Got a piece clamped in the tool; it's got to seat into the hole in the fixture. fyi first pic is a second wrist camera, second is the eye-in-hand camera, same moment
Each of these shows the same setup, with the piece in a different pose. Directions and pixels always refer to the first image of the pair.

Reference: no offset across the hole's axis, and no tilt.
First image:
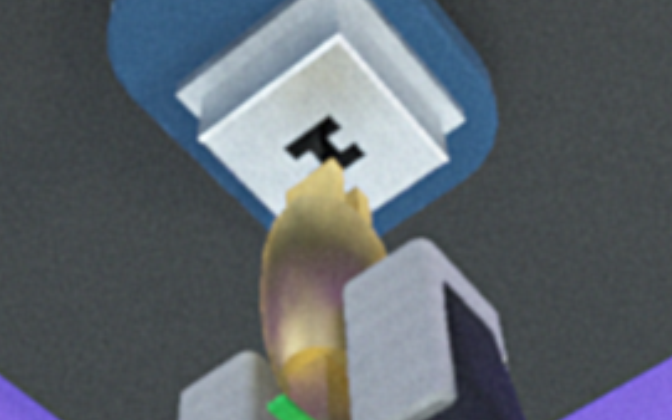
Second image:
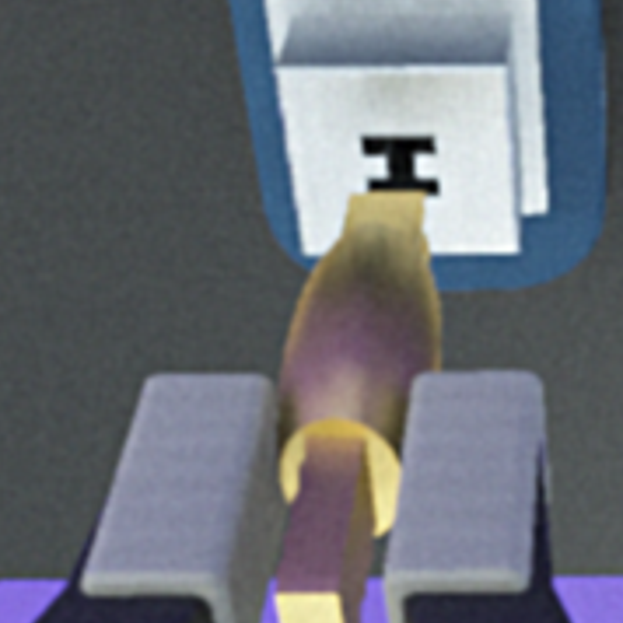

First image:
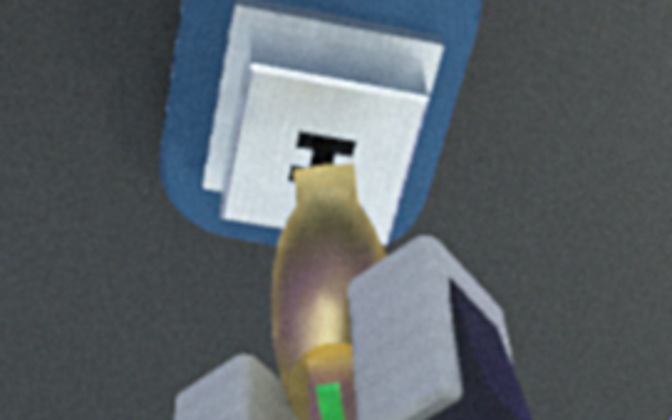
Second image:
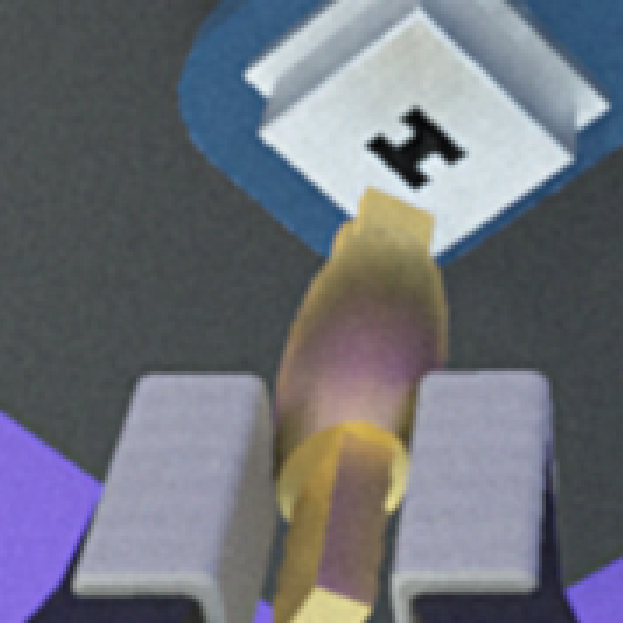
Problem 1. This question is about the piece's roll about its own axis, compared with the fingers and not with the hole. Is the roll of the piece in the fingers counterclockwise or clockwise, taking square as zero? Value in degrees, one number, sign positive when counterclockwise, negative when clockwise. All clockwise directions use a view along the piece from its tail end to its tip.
-31
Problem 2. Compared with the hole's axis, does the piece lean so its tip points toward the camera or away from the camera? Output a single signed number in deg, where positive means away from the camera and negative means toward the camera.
-2
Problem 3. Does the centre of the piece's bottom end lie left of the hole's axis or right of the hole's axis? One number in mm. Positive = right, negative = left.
0.5
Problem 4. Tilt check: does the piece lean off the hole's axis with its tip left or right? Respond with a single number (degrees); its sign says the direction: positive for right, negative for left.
1
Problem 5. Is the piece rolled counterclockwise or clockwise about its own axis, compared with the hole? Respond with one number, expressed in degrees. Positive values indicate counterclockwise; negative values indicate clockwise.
20
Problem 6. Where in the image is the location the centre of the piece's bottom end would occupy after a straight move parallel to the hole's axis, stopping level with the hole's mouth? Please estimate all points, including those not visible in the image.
(325, 145)
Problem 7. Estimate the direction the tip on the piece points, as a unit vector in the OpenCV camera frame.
[-0.06, -0.68, 0.73]

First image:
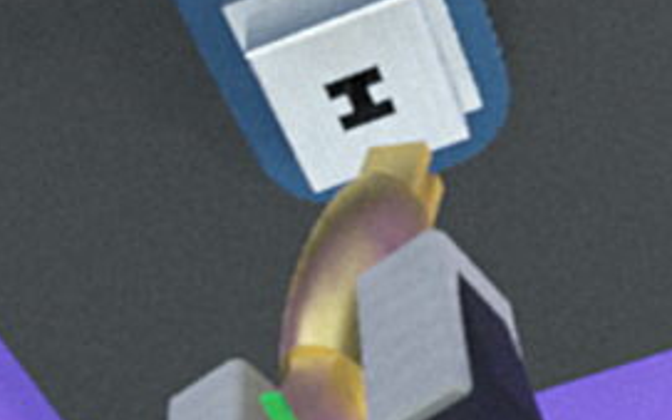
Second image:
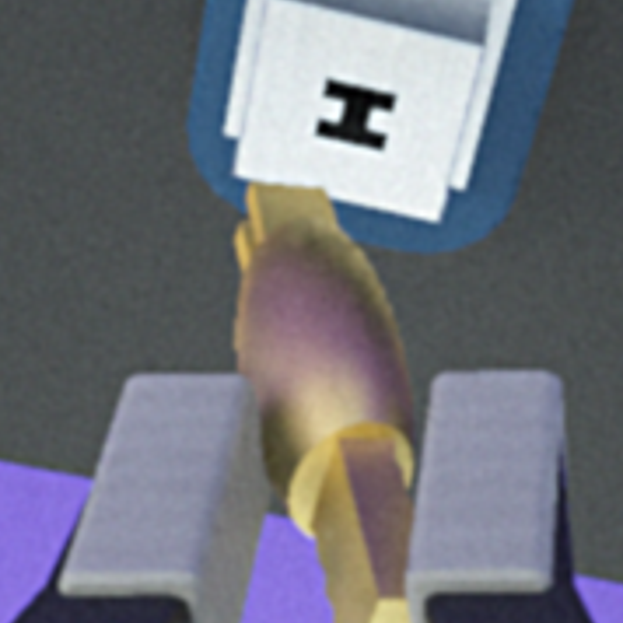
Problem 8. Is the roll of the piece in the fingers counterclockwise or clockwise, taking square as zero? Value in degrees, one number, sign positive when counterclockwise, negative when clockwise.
-21
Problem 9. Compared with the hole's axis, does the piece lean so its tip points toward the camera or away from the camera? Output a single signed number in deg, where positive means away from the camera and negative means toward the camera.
-5
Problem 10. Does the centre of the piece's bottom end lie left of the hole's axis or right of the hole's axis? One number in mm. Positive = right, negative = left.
4.1
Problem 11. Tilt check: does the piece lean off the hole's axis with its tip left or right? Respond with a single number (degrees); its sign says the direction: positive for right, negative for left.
17
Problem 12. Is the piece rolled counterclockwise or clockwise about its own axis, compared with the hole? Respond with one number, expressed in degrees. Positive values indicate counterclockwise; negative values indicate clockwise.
-3
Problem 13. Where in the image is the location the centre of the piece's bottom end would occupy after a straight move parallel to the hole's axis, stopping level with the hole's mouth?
(395, 86)
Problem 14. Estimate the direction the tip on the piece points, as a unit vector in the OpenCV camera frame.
[0.22, -0.73, 0.64]

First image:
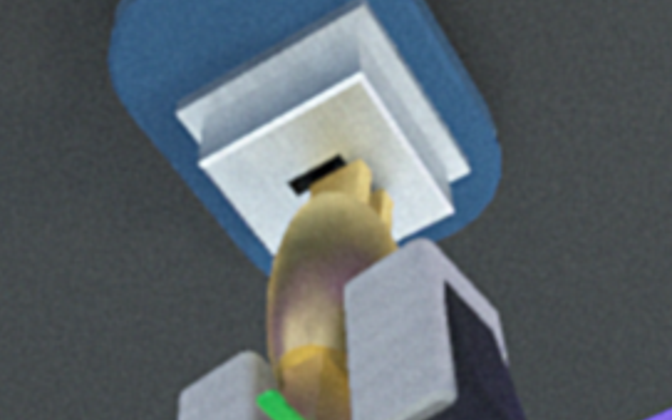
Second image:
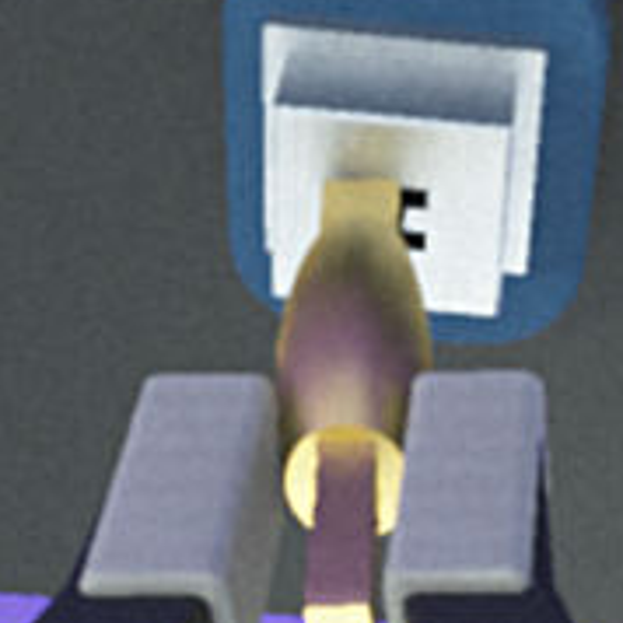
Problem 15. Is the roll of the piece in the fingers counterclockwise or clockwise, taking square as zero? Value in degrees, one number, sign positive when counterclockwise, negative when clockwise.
-4
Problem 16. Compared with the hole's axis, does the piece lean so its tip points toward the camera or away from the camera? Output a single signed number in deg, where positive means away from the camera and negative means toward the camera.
0
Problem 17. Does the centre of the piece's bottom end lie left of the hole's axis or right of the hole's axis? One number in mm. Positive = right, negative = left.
2.5
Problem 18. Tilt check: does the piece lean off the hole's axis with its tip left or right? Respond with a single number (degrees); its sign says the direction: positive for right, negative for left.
6
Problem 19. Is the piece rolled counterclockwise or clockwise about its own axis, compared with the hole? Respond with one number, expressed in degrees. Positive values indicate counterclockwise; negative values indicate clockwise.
4
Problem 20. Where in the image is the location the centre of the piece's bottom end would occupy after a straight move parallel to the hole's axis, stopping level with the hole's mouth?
(352, 189)
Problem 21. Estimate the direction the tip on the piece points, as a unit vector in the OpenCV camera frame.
[0.04, -0.67, 0.74]
